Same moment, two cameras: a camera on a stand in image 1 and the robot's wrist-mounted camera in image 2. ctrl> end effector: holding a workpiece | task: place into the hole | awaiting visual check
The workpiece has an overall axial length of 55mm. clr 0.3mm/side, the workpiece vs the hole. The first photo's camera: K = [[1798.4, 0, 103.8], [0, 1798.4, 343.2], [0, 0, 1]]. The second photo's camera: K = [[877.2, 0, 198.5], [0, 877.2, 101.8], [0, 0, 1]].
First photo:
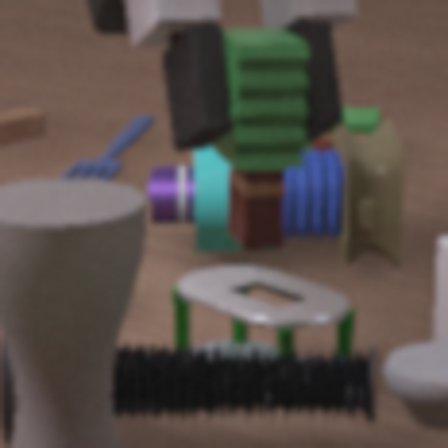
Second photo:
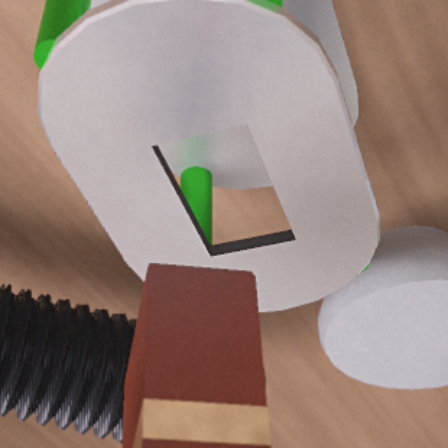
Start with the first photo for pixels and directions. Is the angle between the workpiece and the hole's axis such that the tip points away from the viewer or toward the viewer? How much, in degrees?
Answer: Toward, 2°
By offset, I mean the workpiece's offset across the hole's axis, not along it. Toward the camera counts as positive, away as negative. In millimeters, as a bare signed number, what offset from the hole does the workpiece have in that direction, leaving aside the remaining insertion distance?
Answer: 3.4
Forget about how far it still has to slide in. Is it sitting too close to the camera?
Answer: Yes
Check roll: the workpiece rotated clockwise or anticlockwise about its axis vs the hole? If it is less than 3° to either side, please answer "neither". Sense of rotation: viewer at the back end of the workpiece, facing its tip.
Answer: Clockwise
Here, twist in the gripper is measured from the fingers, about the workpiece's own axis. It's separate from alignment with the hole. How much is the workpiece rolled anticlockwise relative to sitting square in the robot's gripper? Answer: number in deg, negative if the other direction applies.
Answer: -10
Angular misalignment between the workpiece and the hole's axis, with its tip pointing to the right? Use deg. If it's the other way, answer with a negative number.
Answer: -1
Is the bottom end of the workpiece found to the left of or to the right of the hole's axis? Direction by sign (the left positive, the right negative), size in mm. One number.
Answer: +3.5
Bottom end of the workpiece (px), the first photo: (254, 240)
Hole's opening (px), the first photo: (267, 294)
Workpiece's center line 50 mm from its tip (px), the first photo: (259, 55)
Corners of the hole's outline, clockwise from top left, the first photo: (227, 289), (257, 281), (308, 299), (277, 307)
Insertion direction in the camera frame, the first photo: [0.03, 0.94, 0.34]
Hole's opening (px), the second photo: (227, 195)
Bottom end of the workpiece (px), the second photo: (185, 324)
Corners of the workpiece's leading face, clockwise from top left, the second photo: (149, 262), (251, 271), (216, 377), (127, 371)
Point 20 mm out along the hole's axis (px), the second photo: (229, 346)
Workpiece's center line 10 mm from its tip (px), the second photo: (187, 412)
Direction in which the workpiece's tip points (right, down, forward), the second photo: [-0.02, -0.66, 0.75]
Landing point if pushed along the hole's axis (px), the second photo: (189, 205)
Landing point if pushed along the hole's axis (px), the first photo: (254, 298)
